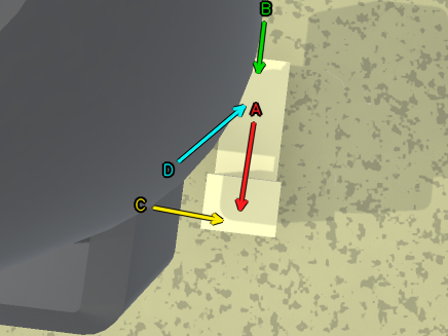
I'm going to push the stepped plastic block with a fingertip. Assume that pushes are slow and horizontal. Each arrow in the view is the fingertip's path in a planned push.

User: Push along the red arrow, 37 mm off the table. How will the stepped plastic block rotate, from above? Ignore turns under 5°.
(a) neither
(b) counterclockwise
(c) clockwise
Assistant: a
